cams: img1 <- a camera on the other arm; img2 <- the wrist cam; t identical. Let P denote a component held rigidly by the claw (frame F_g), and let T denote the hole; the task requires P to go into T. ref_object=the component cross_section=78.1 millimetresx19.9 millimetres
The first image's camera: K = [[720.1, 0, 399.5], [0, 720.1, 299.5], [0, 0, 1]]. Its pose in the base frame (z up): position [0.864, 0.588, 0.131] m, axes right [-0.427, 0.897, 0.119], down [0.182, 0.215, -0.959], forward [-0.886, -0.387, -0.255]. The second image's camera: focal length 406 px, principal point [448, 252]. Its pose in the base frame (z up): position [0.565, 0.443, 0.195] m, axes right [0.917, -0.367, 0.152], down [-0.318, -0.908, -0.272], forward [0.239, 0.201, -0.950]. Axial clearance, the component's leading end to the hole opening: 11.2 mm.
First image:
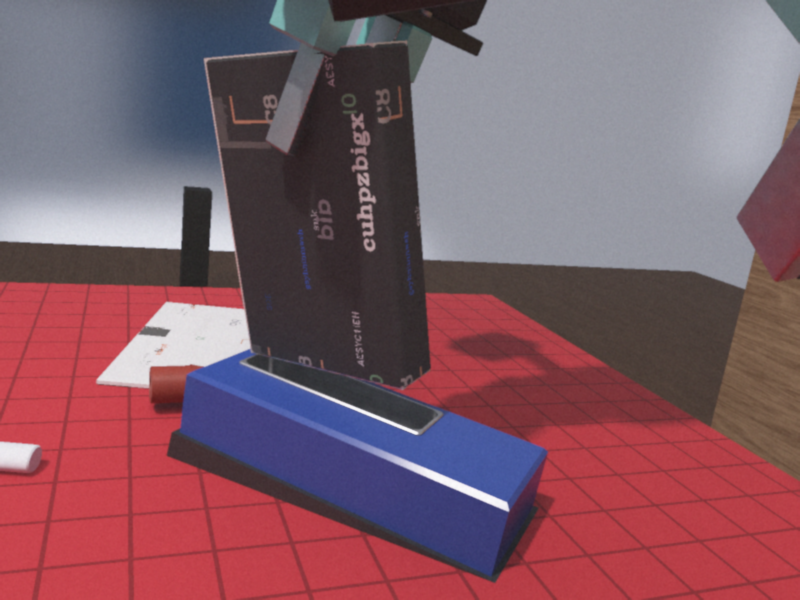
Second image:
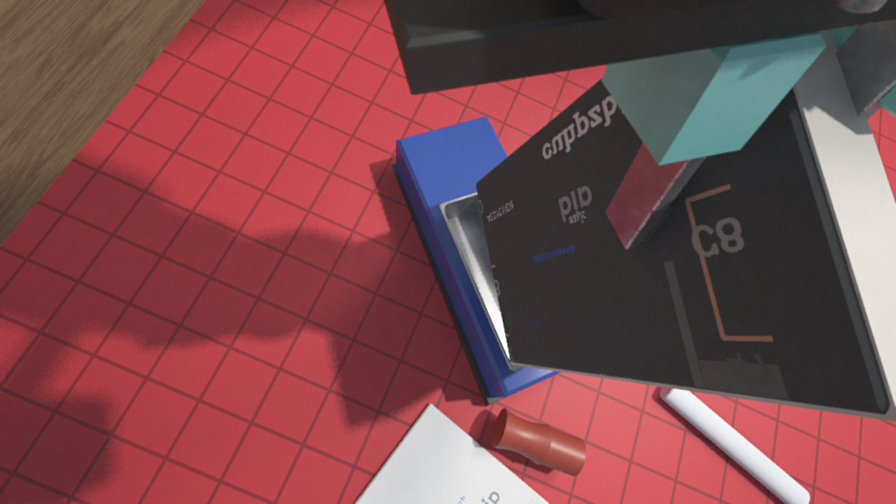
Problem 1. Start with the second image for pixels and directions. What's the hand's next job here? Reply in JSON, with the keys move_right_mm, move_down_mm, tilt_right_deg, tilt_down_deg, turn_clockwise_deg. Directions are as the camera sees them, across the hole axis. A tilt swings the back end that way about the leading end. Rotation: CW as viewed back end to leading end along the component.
{"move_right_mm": -3.4, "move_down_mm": -0.6, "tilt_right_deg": -13, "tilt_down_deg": -9, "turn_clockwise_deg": -9}

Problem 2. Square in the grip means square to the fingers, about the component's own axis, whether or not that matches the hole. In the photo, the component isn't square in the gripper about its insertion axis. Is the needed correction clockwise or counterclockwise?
Counterclockwise

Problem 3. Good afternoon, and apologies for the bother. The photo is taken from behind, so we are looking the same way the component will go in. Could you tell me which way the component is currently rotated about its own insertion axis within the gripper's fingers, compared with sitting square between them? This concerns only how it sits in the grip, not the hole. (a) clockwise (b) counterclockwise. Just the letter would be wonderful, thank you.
a
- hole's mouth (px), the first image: [339, 386]
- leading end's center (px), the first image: [337, 361]
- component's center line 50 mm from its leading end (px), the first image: [322, 237]
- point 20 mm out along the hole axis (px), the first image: [348, 340]
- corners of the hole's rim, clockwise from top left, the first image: [242, 361], [273, 348], [440, 412], [418, 432]
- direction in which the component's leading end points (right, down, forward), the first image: [0.08, 0.94, 0.33]
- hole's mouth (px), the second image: [497, 273]
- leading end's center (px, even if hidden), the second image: [511, 267]
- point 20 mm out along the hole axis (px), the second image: [508, 259]
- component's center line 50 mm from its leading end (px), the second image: [588, 244]
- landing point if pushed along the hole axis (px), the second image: [504, 275]
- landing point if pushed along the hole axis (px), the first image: [332, 387]
